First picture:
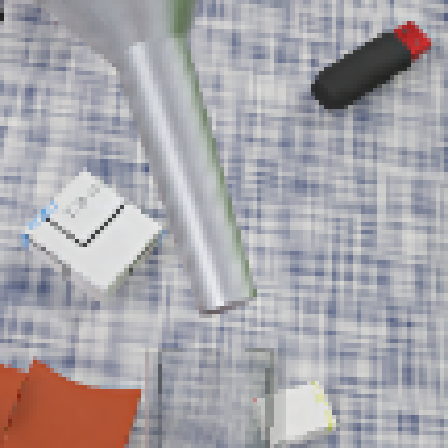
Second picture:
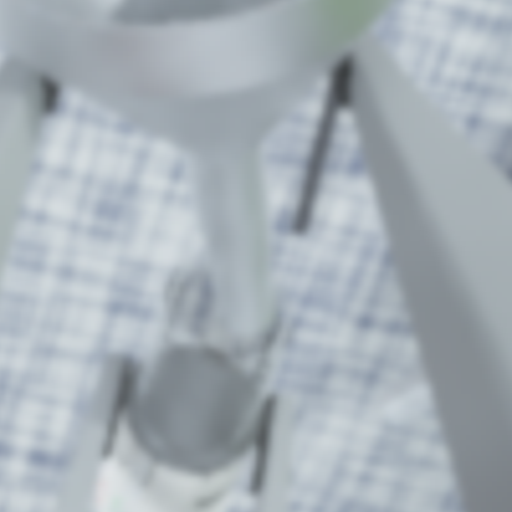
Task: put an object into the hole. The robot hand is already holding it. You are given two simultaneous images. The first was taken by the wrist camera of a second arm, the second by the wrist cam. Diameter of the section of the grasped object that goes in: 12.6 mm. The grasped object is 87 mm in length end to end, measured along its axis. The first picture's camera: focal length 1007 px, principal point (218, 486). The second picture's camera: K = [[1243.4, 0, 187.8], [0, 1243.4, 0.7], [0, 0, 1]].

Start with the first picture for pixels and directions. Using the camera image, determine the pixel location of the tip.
(229, 306)
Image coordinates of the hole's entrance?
(214, 349)
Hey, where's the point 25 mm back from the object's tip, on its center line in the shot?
(183, 158)
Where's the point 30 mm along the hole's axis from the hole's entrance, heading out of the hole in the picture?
(214, 164)
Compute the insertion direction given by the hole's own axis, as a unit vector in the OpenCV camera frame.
[0.00, 0.99, 0.12]
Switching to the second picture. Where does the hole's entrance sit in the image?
(229, 308)
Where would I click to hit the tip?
(247, 310)
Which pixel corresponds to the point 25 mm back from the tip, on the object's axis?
(232, 211)
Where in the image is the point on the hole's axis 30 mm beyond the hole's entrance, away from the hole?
(265, 210)
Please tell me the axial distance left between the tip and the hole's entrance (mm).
6.8 mm
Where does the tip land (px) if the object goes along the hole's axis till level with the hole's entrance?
(239, 330)
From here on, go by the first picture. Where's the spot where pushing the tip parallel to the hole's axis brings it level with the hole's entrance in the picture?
(229, 348)
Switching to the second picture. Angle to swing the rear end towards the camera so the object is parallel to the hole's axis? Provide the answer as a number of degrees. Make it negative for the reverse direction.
1
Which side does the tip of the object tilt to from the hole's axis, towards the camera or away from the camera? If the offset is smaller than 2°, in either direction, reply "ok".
ok
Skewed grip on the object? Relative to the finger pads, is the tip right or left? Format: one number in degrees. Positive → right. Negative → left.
6
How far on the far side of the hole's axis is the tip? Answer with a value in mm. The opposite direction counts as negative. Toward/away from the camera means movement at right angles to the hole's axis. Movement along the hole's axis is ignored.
-3.4
